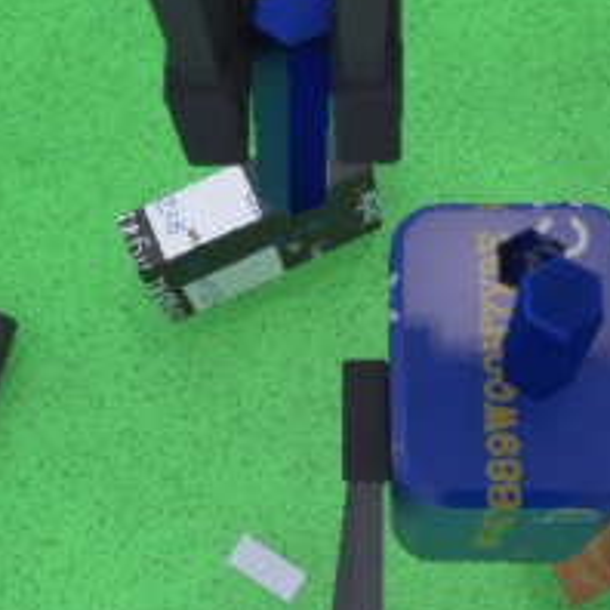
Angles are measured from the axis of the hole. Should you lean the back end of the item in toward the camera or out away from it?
toward
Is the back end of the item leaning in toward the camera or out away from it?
away
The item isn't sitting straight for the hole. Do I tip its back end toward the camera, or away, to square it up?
Toward
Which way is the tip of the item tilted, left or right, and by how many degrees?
Left, 3 degrees
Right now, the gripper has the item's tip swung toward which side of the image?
Left
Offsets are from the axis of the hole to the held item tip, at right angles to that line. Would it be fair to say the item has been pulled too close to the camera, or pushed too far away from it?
pushed
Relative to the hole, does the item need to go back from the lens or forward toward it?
Forward toward the lens, 4.2 mm.
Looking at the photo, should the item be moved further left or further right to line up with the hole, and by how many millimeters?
Further right, 28.1 mm
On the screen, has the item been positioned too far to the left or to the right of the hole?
It has been positioned too far to the left.
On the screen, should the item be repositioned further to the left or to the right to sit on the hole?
It should be repositioned further to the right.
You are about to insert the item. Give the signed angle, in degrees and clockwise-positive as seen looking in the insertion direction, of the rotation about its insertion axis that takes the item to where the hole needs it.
-6°
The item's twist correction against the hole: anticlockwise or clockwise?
The twist correction is anticlockwise.
